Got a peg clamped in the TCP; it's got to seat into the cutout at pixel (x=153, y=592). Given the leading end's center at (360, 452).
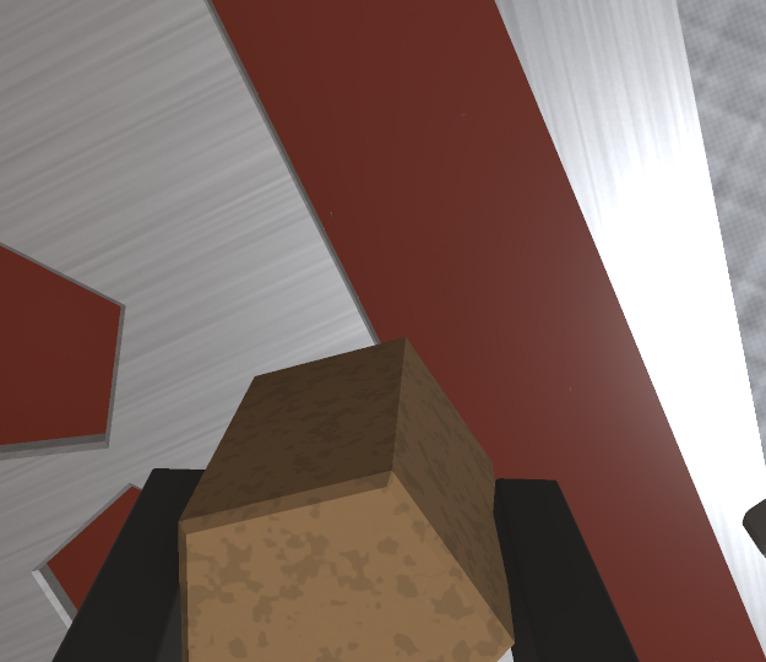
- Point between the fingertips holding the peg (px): (353, 511)
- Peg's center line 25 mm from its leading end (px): (347, 521)
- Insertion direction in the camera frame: [0.02, -0.33, 0.94]
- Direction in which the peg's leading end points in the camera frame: [0.08, -0.27, 0.96]
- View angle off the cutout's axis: 35°
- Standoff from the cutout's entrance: 13 mm
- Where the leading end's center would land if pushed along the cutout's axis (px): (361, 418)
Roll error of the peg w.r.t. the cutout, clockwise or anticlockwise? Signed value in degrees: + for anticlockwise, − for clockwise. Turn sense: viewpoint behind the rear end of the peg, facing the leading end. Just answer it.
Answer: -27
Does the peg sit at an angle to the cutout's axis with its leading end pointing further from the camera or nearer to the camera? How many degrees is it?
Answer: 3° further
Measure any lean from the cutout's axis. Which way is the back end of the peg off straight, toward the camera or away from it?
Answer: Toward the camera, by 3°.
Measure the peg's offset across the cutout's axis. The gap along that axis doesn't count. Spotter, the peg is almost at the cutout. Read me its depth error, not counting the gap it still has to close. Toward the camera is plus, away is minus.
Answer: +42 mm
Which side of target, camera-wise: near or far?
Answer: Near.
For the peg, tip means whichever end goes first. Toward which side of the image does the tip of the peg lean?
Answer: Right
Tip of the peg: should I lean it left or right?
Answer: Left.
